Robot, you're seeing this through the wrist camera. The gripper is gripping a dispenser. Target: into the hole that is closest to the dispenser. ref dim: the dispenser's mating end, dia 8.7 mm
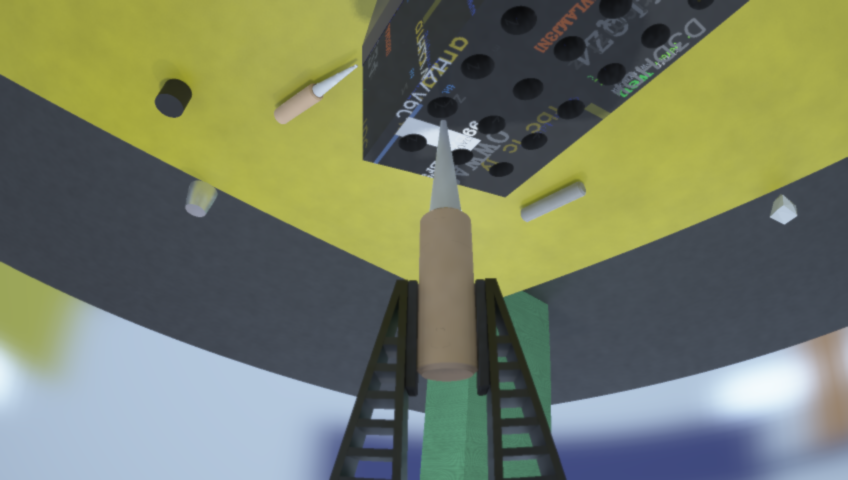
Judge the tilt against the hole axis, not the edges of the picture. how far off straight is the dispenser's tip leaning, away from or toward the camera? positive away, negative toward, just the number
+6°
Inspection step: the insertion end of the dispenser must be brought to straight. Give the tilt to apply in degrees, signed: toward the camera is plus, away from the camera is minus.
6°
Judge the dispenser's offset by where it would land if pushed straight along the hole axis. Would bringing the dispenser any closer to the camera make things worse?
No
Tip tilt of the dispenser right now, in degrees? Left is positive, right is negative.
-5°
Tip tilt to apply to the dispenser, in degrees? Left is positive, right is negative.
+5°
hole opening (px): (442, 107)
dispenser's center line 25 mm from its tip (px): (444, 185)
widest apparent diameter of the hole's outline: 32 px
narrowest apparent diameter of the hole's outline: 21 px
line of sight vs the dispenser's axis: 43°
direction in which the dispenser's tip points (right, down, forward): [0.01, -0.85, 0.53]
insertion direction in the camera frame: [-0.08, -0.89, 0.45]
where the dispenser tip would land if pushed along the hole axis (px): (442, 112)
